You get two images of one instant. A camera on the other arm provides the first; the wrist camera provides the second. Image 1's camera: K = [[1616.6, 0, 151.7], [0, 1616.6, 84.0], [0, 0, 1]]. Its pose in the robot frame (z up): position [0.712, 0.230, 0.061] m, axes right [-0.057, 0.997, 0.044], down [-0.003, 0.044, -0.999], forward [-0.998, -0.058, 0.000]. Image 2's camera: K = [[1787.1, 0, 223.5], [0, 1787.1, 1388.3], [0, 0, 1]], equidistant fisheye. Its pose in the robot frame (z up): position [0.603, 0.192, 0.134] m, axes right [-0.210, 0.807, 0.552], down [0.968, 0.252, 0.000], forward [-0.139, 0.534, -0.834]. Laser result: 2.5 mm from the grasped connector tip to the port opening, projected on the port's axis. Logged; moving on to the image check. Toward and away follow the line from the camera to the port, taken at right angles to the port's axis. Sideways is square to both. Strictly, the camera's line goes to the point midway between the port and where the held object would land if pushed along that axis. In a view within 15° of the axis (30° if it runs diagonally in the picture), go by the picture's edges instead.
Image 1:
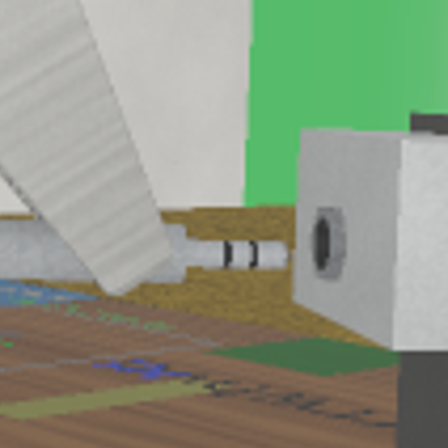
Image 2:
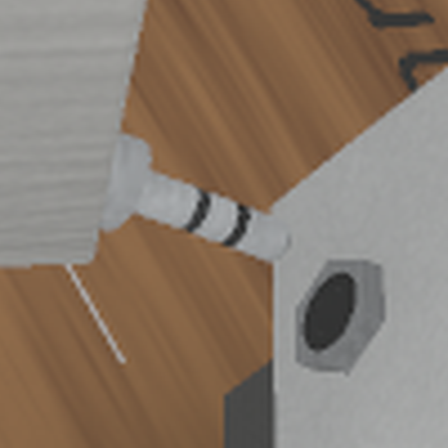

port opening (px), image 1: (322, 243)
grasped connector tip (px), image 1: (286, 255)
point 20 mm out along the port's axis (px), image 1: (166, 239)
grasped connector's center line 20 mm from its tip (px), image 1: (135, 252)
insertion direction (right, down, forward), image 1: [0.98, 0.04, 0.20]
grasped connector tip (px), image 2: (282, 243)
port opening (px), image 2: (329, 311)
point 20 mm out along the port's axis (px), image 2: (95, 227)
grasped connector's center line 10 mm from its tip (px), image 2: (171, 201)
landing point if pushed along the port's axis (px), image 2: (309, 254)
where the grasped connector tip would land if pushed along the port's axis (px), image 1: (305, 256)

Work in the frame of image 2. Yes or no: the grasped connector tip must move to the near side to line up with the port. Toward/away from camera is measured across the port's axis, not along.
yes

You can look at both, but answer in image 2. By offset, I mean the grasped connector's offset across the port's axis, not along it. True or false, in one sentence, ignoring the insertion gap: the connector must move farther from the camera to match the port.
False, it must not move farther from the camera.

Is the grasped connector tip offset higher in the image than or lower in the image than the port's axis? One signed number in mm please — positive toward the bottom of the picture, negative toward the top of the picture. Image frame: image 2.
-3.7

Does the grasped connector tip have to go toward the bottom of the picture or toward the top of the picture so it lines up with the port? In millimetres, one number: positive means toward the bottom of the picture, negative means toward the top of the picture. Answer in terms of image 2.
3.7

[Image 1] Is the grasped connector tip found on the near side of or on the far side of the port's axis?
far side

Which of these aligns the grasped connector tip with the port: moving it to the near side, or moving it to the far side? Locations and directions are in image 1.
near side
